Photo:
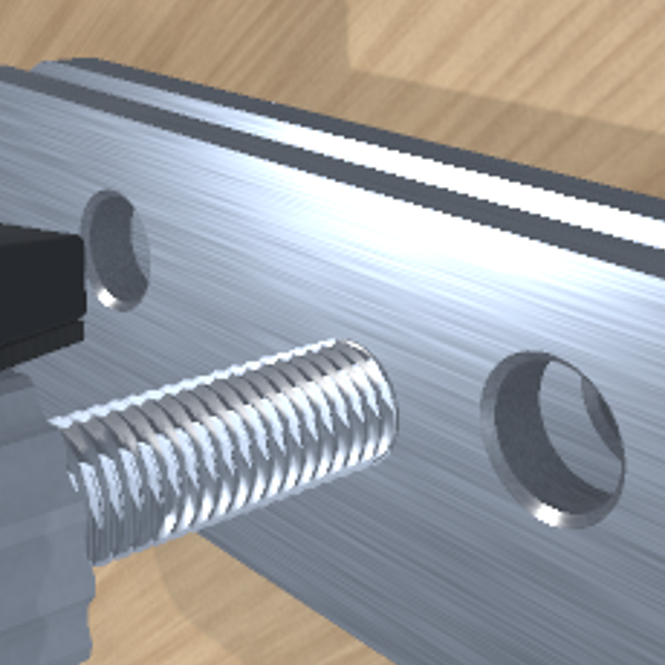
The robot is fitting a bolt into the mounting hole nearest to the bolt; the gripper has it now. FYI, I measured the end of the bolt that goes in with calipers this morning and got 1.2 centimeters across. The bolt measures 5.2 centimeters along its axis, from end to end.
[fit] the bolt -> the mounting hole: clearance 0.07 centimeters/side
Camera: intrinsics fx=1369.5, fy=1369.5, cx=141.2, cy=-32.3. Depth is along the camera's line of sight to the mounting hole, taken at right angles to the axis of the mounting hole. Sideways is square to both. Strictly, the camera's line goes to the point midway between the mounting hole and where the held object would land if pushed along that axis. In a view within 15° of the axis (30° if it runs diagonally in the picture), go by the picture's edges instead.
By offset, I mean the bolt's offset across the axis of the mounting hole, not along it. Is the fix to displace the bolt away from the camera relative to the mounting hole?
No

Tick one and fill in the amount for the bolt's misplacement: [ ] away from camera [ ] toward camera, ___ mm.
Away from camera, 14.1 mm

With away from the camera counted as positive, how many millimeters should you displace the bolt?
-14.1 mm

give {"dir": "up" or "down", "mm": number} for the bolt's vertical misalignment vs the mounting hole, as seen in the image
{"dir": "up", "mm": 8.6}

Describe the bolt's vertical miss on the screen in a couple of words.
Too far up

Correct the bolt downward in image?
Yes
